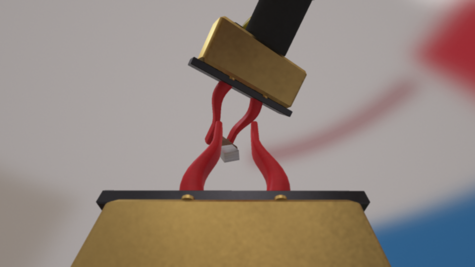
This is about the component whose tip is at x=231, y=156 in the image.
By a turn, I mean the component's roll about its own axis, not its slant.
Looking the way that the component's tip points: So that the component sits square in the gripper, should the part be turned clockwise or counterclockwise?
Counterclockwise

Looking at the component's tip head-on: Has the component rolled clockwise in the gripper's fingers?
No

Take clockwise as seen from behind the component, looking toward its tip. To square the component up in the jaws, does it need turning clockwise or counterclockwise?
Counterclockwise
